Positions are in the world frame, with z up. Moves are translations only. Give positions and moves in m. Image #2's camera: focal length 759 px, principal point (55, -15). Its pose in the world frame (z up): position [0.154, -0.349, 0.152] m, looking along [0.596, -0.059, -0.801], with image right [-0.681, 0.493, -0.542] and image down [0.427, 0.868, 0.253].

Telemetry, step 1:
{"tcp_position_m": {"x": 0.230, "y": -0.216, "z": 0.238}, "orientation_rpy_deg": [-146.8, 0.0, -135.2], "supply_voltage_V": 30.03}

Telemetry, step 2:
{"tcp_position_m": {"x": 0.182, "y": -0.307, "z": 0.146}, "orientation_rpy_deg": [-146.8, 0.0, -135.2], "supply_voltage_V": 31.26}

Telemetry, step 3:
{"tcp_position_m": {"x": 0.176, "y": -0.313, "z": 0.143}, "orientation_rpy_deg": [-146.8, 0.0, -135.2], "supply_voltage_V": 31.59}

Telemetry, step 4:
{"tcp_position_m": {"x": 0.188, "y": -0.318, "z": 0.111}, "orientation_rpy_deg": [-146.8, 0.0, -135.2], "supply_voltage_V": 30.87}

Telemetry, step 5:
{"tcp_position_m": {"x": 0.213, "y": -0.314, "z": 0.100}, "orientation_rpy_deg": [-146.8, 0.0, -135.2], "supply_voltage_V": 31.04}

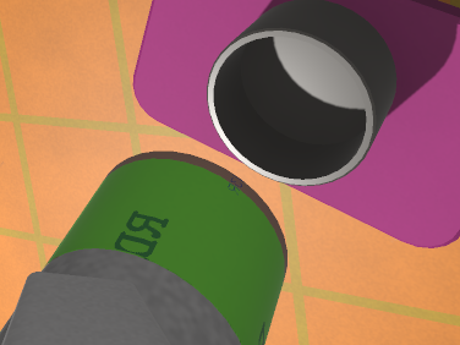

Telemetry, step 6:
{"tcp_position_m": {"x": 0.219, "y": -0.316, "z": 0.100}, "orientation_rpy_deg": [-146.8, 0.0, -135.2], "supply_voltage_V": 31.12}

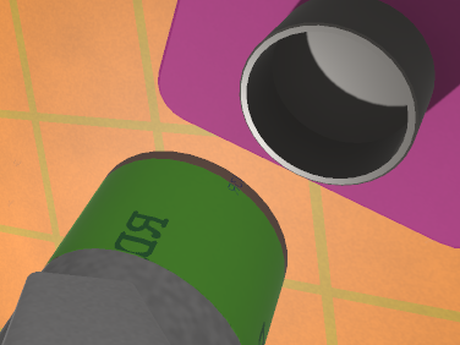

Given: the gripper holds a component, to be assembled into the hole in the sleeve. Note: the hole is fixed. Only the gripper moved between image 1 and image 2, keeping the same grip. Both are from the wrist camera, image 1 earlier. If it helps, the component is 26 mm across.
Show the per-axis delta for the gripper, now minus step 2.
{"x": 0.037, "y": -0.009, "z": -0.046}
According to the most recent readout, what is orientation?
[-146.8, 0.0, -135.2]
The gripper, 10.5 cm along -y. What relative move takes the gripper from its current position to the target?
{"x": 0.000, "y": -0.105, "z": 0.000}
